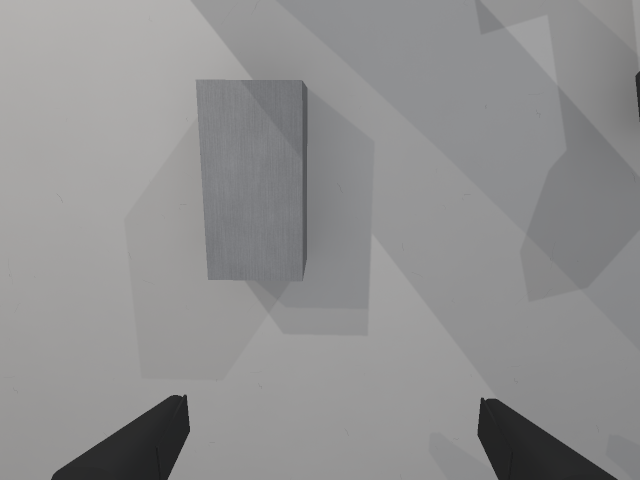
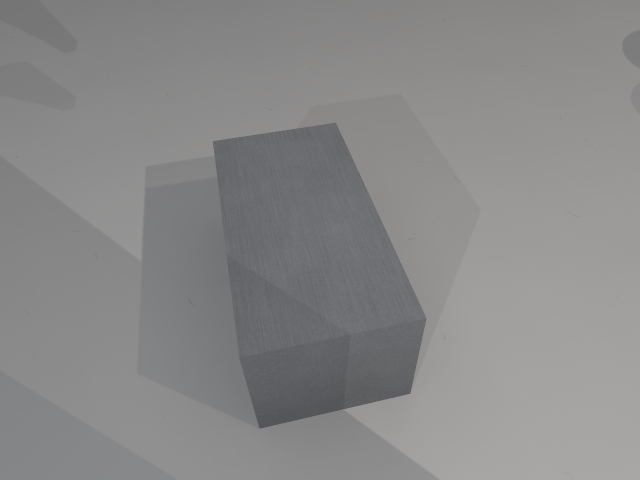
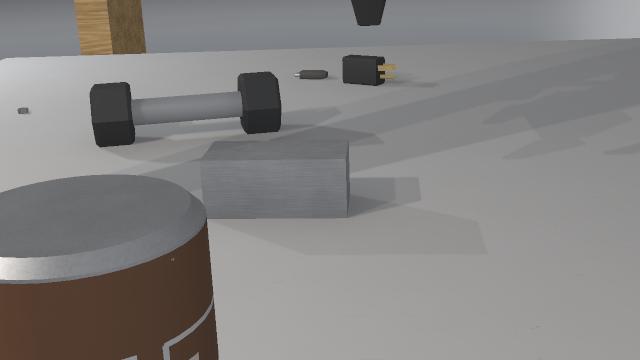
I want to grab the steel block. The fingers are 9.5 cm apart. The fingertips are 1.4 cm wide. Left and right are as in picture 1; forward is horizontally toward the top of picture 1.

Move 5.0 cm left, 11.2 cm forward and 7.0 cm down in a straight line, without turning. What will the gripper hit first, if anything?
Nothing
